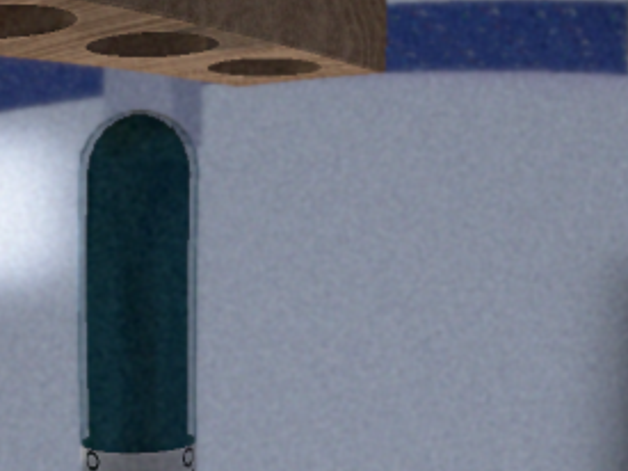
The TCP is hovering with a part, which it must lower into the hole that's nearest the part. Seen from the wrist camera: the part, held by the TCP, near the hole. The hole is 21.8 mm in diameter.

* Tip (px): [140, 111]
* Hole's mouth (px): [152, 45]
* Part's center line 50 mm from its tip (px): [137, 403]
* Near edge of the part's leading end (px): [140, 109]
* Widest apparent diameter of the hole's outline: 133 px
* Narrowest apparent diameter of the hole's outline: 25 px
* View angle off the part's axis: 81°
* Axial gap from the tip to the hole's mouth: 11 mm
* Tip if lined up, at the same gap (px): [152, 107]
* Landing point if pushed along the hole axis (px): [140, 50]

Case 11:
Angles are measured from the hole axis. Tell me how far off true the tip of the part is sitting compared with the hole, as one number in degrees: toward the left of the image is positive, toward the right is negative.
-2°

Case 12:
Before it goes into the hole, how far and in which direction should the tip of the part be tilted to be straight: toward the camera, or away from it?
2° toward the camera

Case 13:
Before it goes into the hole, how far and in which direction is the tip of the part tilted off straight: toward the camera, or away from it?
2° away from the camera

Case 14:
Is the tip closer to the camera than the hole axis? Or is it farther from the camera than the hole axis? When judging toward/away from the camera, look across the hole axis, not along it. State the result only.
Farther
